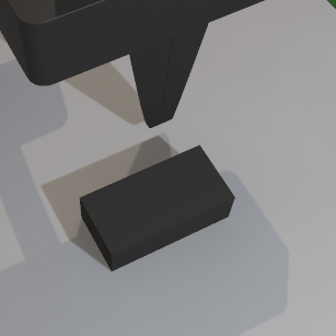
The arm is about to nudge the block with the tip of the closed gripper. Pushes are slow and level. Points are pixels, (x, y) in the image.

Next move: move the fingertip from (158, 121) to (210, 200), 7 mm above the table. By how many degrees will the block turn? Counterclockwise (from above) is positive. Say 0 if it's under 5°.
-34

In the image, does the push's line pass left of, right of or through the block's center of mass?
Right of it

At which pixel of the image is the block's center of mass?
(156, 207)

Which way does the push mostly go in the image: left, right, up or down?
down
